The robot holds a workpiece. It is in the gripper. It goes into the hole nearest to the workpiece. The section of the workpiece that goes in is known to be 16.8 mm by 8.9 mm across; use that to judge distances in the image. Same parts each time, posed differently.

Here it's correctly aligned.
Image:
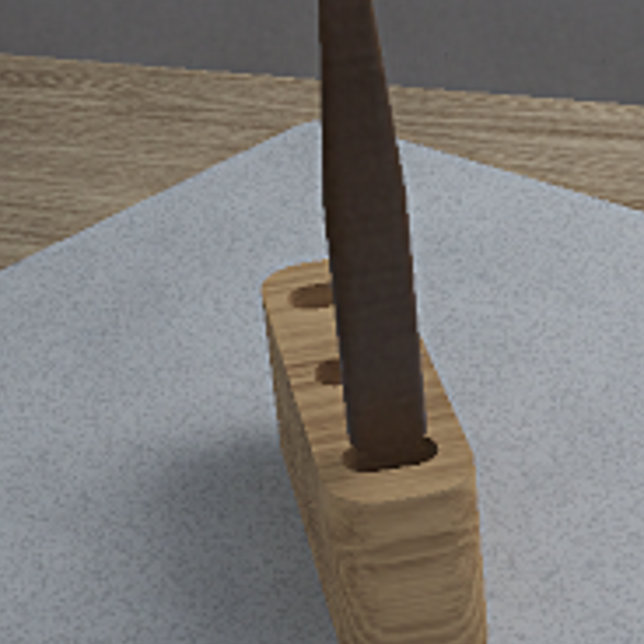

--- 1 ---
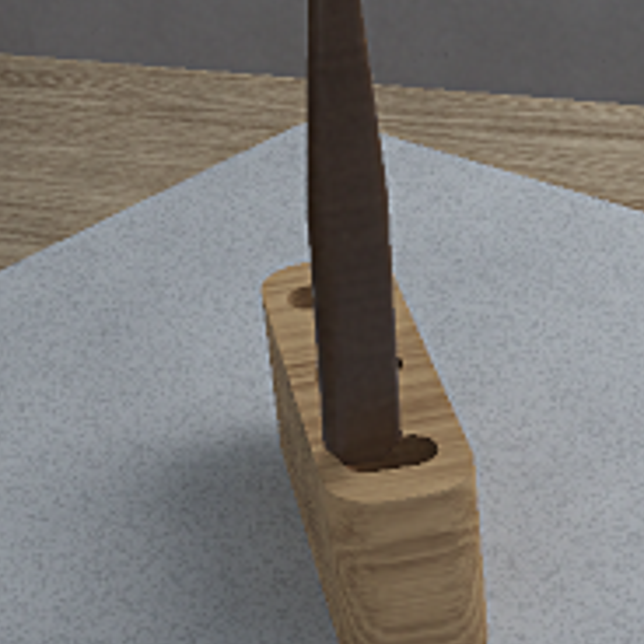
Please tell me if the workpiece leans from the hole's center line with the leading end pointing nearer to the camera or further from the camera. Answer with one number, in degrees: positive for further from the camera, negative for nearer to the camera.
-5
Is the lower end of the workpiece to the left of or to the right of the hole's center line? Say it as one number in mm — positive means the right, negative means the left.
-5.5
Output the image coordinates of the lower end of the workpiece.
[363, 457]

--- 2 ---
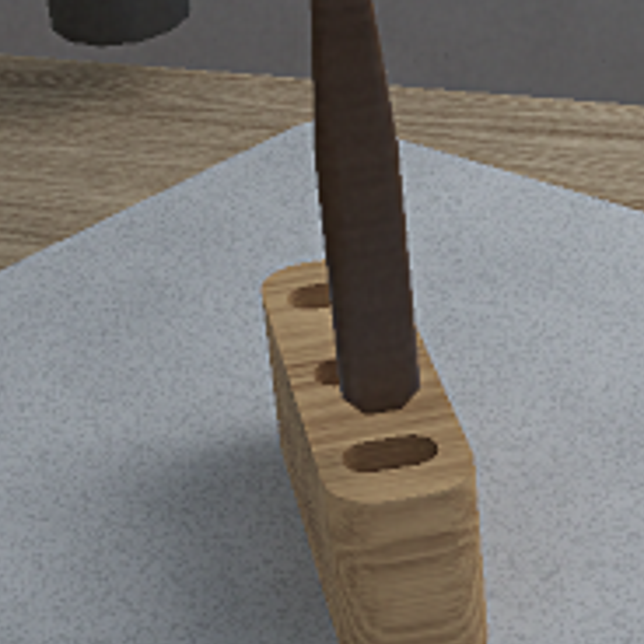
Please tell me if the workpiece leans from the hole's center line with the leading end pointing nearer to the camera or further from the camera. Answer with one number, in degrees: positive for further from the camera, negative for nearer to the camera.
0
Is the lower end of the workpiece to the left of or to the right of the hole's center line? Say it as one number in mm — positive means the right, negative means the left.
-0.5
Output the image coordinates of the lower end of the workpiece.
[382, 406]

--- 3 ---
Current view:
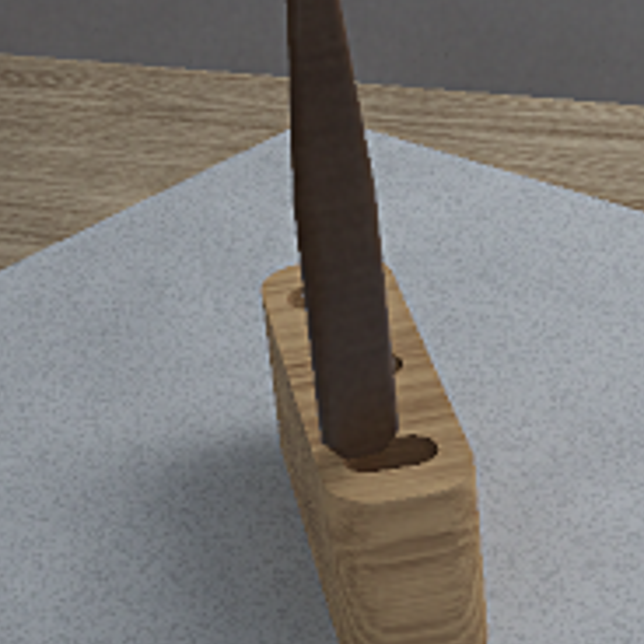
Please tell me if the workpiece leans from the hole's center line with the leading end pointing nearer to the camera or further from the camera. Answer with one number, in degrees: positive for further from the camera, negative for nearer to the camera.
-2
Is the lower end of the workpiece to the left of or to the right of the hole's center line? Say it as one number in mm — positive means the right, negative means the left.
-5.7
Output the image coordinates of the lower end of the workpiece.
[361, 450]

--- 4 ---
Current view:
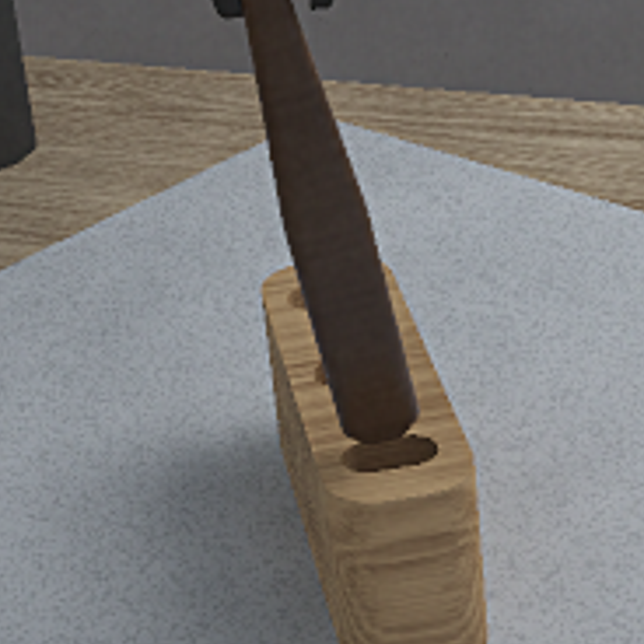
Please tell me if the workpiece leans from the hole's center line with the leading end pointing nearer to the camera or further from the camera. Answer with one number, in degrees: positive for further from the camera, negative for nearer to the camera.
11
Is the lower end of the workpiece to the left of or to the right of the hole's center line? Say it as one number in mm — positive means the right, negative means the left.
-0.7
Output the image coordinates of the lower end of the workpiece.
[384, 433]

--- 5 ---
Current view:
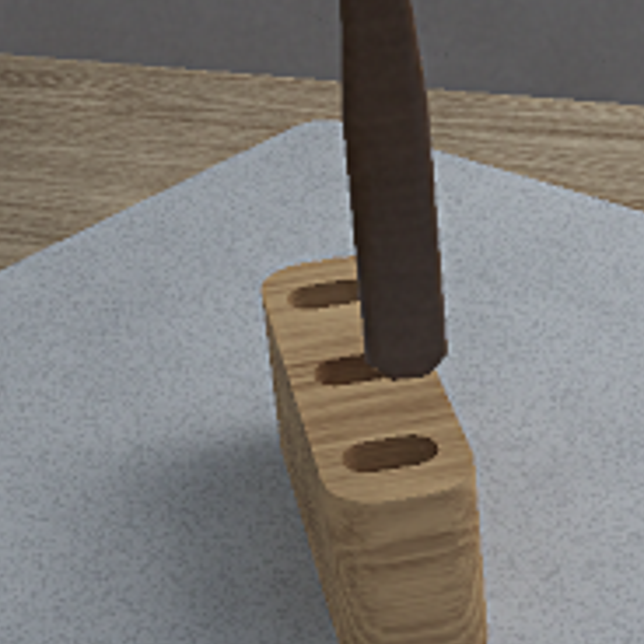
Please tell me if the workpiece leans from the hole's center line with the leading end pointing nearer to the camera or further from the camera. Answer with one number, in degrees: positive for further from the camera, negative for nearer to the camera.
0
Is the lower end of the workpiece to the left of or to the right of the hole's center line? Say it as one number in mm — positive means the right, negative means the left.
5.4
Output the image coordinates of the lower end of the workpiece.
[408, 372]

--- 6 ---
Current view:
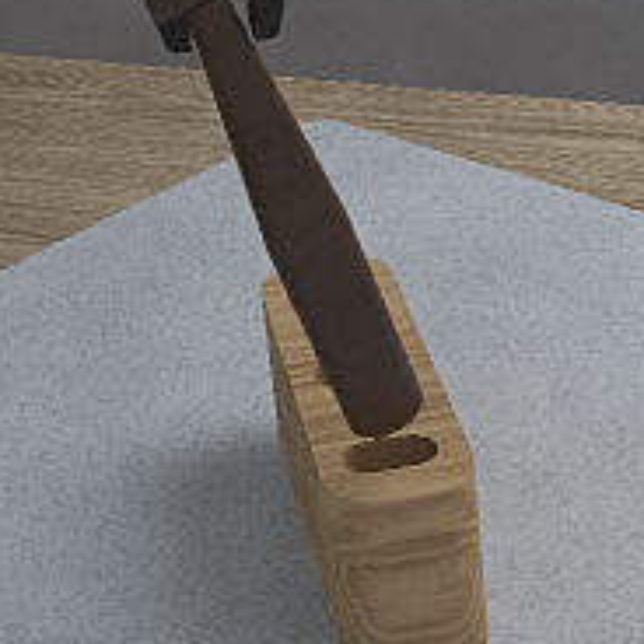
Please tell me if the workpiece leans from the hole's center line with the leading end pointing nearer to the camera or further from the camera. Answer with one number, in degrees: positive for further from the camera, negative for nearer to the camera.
18
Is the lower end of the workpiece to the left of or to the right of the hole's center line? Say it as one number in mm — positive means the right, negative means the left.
1.1
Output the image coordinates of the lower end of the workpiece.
[392, 422]

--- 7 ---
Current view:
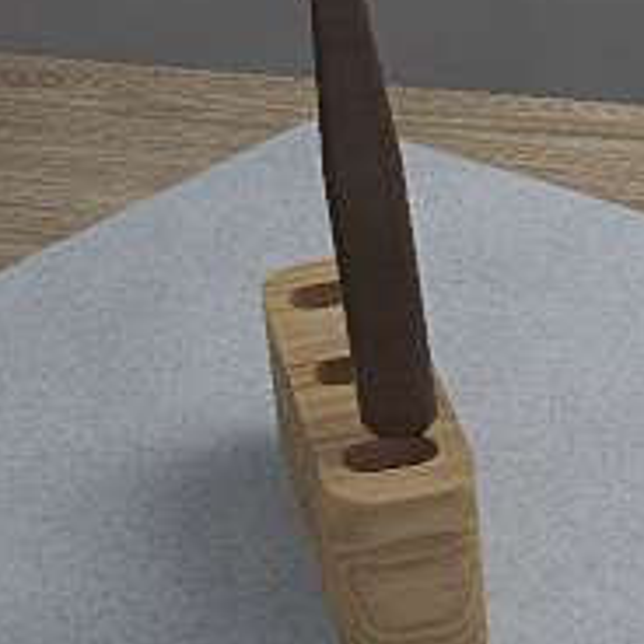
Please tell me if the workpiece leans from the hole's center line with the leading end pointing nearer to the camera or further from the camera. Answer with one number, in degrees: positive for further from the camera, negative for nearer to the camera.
-14
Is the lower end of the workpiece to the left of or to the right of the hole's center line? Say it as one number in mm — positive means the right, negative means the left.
3.0
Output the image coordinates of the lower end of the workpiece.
[402, 434]
